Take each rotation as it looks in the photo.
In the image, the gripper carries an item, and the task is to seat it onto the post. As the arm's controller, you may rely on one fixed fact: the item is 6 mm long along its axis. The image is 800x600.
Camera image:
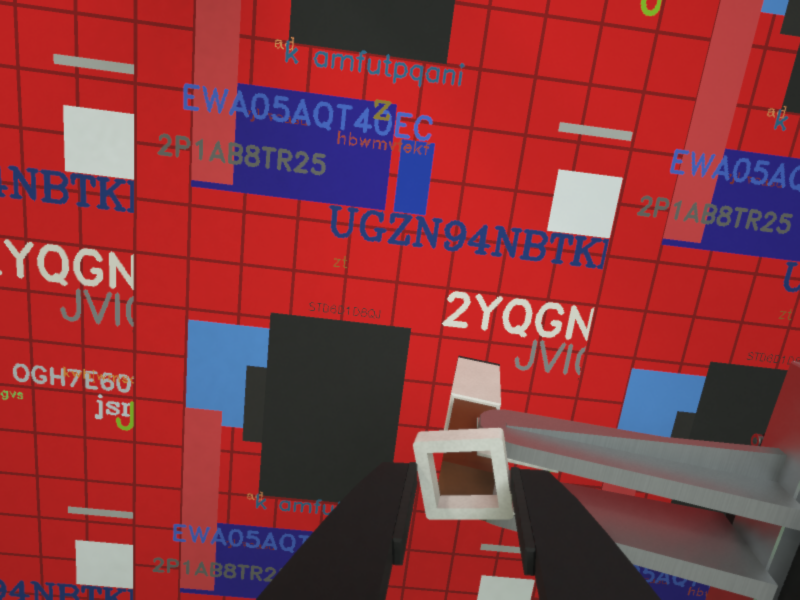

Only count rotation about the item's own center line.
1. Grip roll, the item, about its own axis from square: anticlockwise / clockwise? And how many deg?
Anticlockwise, 9 deg
